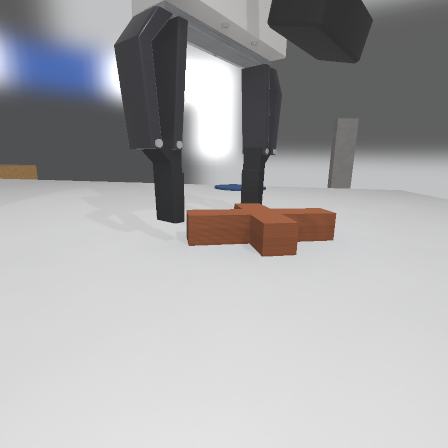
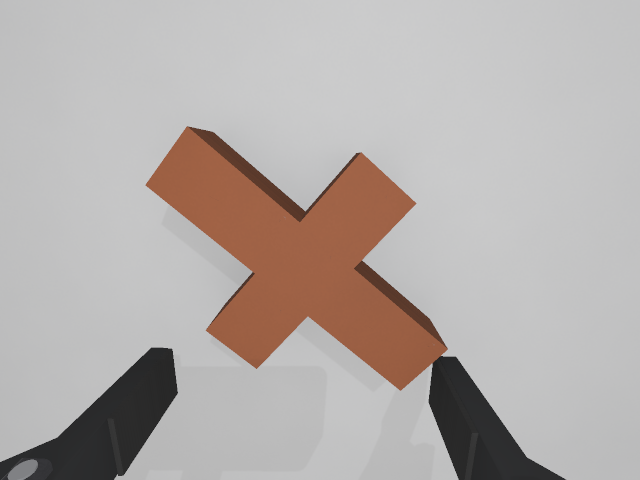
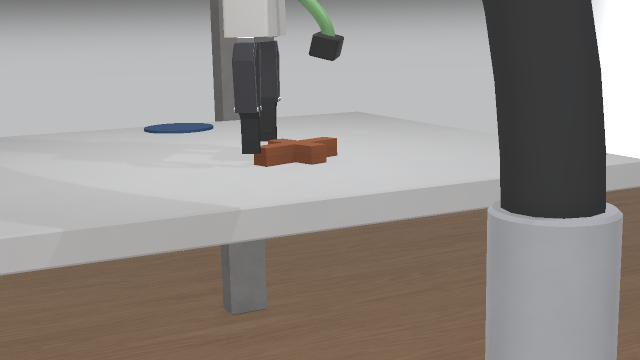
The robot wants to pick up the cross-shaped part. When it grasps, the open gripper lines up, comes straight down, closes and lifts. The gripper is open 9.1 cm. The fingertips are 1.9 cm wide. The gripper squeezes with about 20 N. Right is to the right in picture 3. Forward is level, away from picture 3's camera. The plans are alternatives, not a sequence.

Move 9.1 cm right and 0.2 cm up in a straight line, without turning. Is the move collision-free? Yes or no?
No

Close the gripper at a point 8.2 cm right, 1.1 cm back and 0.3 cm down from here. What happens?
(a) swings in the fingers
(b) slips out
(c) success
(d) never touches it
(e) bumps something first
b

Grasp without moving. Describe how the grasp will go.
A finger catches its edge, and pushes it aside.

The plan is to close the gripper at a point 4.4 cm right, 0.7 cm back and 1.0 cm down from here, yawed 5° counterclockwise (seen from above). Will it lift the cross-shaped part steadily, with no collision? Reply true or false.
true

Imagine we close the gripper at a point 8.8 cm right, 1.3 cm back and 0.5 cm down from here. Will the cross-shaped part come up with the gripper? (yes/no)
no

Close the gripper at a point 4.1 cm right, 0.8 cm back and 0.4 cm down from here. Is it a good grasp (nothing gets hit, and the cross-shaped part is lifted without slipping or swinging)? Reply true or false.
true

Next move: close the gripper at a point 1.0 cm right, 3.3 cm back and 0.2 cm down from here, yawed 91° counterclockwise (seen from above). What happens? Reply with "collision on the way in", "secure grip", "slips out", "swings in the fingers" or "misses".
collision on the way in

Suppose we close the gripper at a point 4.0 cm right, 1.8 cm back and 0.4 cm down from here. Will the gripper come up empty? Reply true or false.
false

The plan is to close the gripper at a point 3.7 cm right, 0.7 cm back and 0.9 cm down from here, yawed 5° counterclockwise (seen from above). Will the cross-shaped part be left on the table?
No
